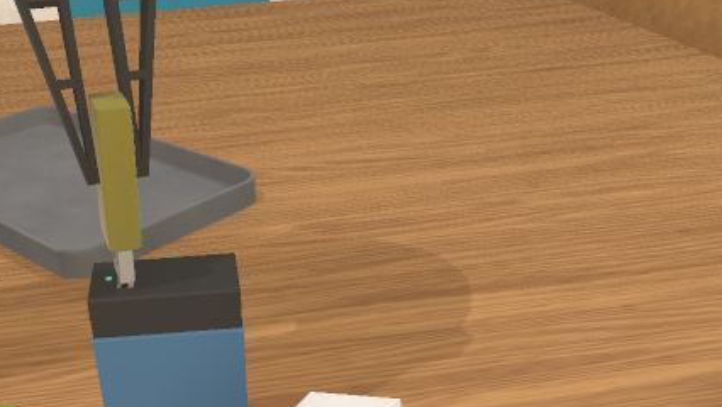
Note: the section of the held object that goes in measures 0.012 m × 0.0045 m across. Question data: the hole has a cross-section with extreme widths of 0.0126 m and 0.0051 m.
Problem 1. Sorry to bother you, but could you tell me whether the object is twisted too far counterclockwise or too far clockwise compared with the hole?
Counterclockwise
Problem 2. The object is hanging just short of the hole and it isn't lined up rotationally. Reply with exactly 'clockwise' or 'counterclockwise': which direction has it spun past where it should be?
counterclockwise
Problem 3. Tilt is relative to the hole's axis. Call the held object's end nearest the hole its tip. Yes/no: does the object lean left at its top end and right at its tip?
no
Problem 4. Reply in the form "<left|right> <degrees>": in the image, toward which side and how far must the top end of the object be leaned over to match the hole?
left 3
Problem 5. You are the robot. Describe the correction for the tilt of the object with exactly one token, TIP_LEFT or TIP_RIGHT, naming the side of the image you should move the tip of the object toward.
TIP_RIGHT
